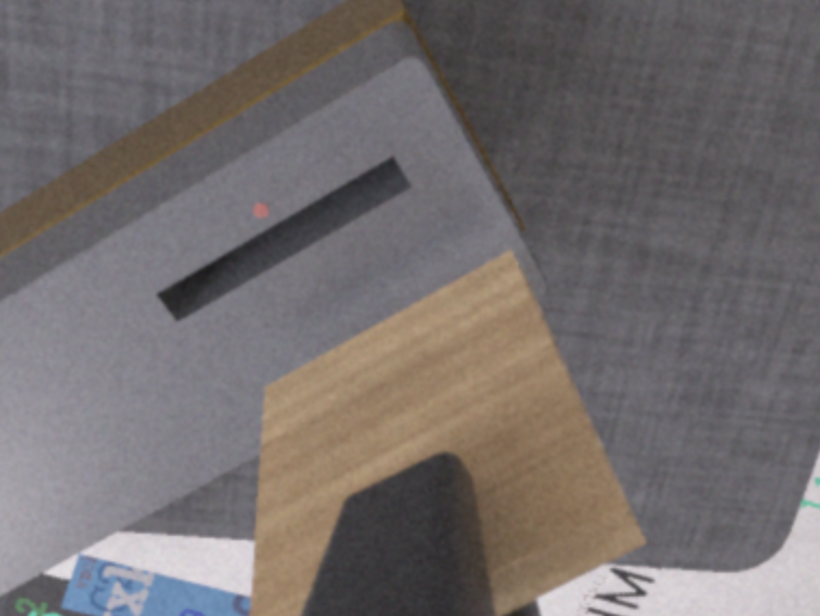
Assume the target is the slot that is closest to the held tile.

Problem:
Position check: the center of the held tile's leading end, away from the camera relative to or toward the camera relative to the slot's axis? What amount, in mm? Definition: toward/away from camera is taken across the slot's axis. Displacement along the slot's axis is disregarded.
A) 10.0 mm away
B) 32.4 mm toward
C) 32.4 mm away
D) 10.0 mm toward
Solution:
A

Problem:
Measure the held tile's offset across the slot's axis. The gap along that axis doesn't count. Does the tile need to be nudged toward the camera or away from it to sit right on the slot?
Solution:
Toward it

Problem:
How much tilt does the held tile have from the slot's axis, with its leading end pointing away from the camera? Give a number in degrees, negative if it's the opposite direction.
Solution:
0

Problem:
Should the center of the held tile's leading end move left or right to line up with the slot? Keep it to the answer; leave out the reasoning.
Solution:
left

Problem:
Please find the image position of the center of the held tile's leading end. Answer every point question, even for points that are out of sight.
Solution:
(394, 332)

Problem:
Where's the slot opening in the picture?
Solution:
(282, 241)

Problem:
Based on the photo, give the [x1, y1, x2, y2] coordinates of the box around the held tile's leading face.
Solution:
[265, 249, 526, 411]

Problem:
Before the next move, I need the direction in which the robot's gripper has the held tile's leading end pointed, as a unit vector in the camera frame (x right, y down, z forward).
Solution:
[-0.10, -0.47, 0.88]

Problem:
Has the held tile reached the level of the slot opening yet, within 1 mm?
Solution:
no

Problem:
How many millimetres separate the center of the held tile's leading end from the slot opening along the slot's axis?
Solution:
11.2 mm

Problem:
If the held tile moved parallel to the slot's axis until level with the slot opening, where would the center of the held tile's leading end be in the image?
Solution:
(389, 300)
